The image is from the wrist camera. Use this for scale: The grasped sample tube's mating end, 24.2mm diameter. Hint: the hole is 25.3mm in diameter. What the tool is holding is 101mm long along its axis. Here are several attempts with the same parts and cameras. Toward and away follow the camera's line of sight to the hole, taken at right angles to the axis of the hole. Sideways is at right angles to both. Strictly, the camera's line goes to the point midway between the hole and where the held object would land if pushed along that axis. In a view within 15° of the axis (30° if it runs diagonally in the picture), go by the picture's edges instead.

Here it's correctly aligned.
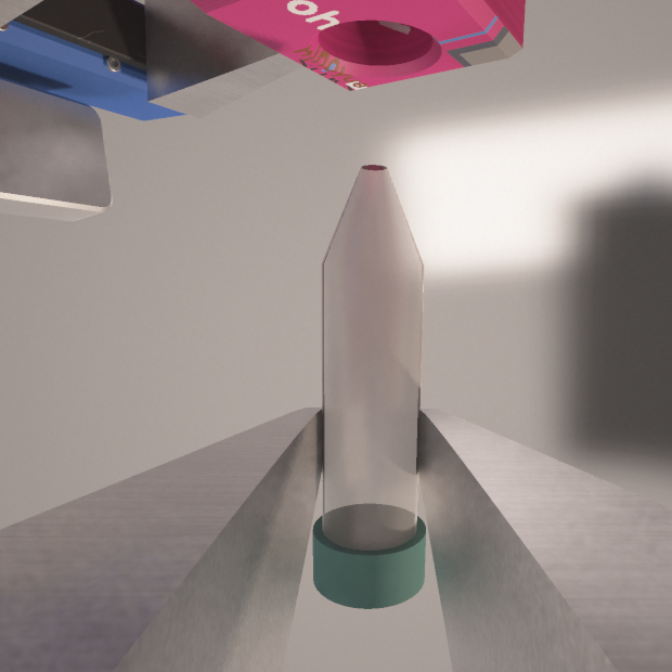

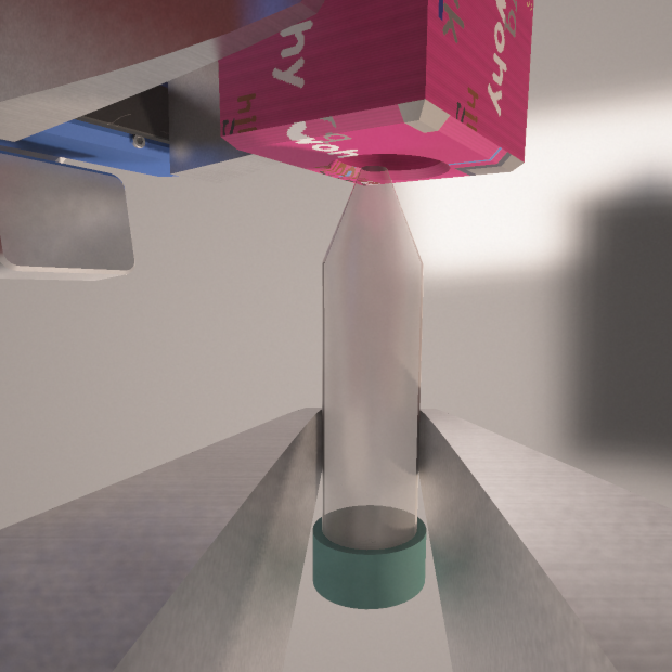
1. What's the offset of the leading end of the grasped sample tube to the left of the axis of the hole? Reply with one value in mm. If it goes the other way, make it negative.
3.6

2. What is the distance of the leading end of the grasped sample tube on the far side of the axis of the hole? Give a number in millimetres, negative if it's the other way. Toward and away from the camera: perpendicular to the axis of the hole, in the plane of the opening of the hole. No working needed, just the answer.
-5.0

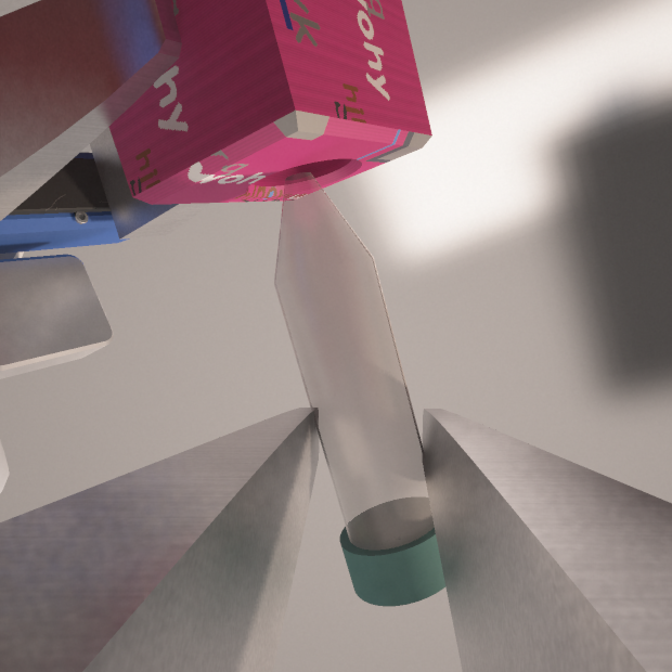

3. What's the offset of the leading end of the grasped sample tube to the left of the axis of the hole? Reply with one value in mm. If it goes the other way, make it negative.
1.3

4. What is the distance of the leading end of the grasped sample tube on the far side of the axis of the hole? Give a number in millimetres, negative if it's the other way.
-9.3

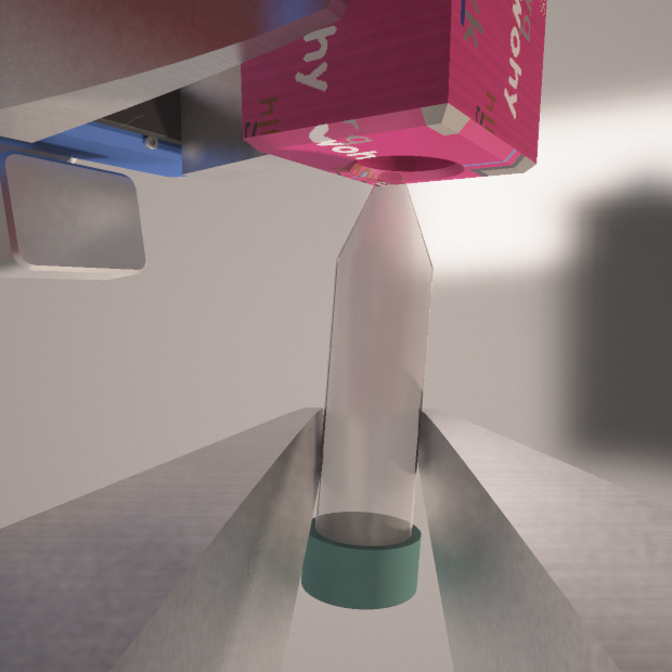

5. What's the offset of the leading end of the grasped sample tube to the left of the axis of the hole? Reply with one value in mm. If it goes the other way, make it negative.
3.1

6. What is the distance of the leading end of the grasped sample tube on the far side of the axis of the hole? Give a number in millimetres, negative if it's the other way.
-0.3

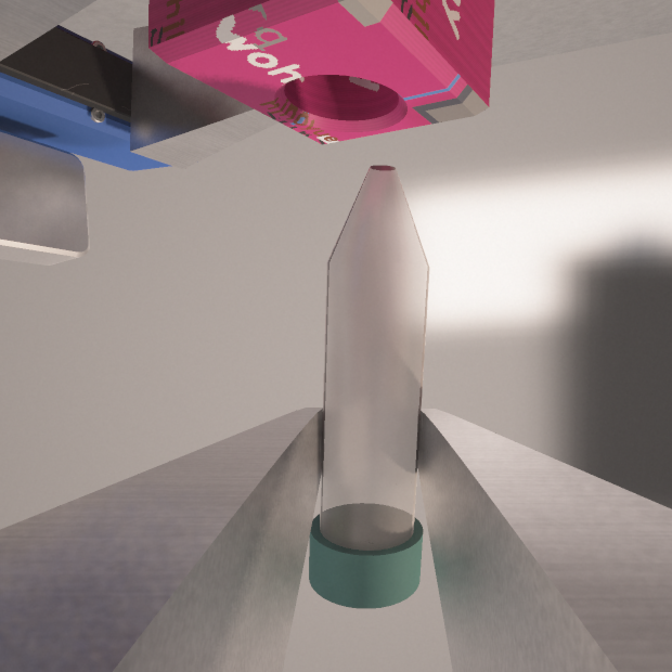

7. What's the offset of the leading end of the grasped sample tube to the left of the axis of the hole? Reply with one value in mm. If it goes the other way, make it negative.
-9.7

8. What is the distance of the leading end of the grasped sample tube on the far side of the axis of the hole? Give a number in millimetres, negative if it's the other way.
2.0

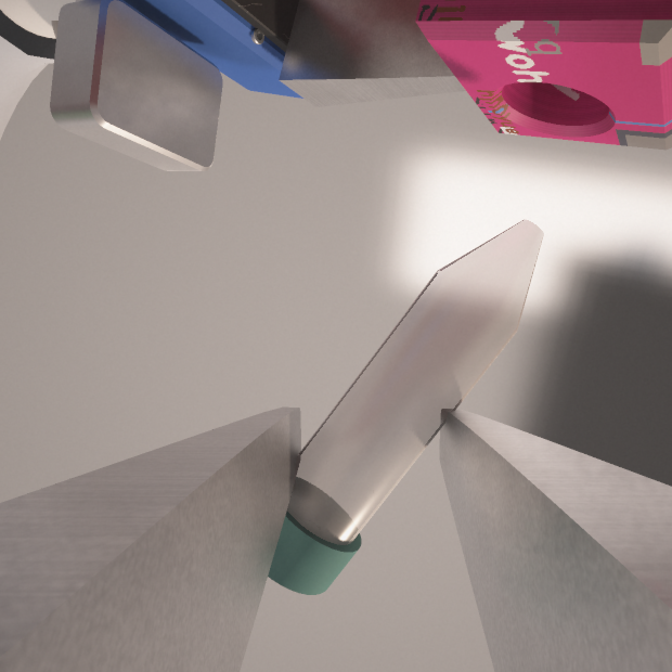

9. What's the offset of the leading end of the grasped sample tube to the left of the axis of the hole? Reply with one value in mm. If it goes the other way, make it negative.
-3.9

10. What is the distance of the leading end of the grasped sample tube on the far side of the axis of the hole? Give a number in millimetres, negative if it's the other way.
-2.1

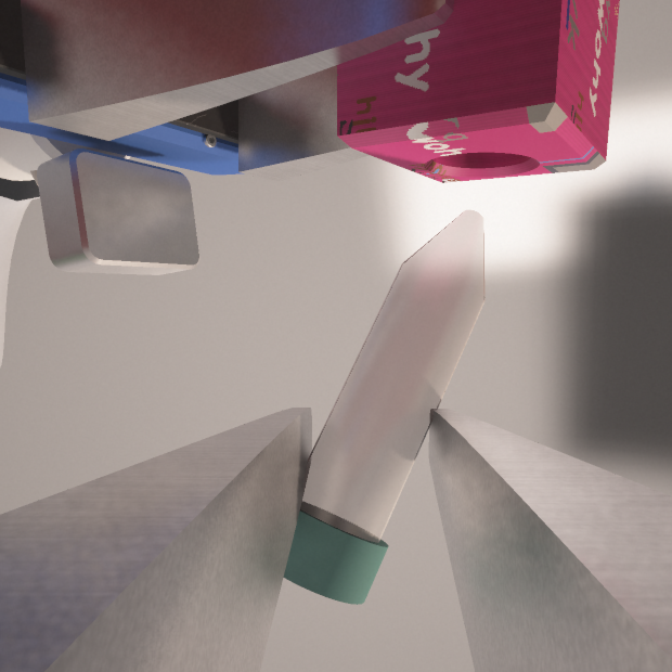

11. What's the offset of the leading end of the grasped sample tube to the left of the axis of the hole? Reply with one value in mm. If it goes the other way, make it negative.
1.3

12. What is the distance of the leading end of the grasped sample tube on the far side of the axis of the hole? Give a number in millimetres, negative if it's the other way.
6.3

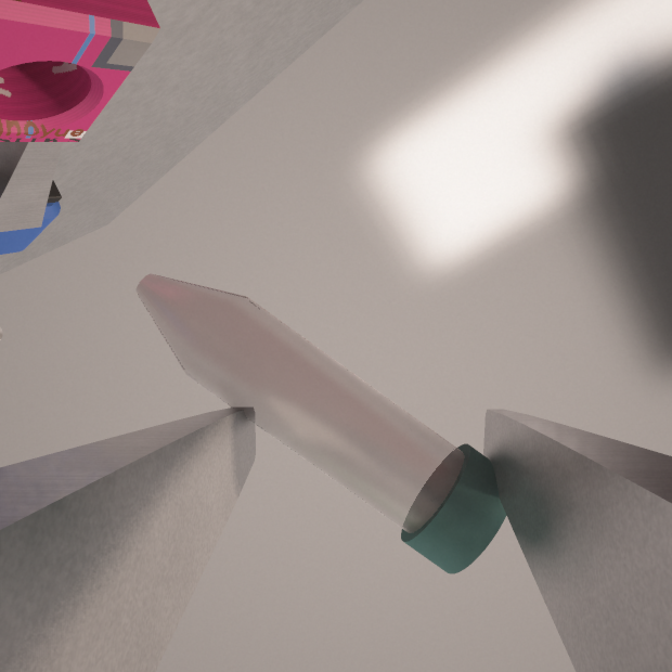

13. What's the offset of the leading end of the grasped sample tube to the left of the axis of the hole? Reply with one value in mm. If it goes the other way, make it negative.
-2.5

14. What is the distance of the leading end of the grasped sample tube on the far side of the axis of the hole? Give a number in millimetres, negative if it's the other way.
-2.1
